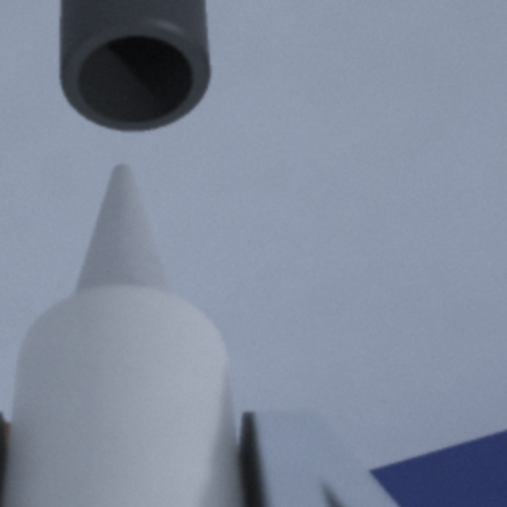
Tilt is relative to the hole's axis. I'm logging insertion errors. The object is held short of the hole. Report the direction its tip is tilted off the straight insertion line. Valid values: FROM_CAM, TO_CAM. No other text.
FROM_CAM
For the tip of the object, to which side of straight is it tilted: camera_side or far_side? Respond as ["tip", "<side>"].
["tip", "far_side"]
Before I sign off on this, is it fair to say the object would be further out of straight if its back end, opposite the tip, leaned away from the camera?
No
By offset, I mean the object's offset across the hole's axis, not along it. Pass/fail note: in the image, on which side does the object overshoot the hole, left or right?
Left
